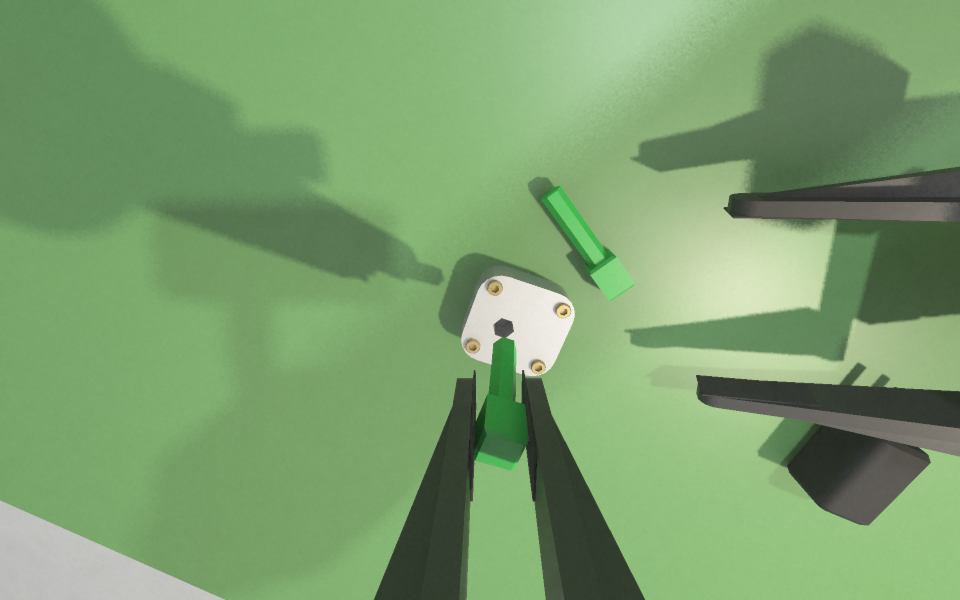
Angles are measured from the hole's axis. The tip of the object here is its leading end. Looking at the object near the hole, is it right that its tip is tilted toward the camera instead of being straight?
Yes
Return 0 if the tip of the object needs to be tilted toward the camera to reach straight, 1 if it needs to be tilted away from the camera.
1
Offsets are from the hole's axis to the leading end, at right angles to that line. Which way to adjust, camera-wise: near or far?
Far.
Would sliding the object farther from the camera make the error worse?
No
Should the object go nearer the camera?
No
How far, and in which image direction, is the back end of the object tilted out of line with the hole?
4° to the left
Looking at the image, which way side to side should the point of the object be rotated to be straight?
Left
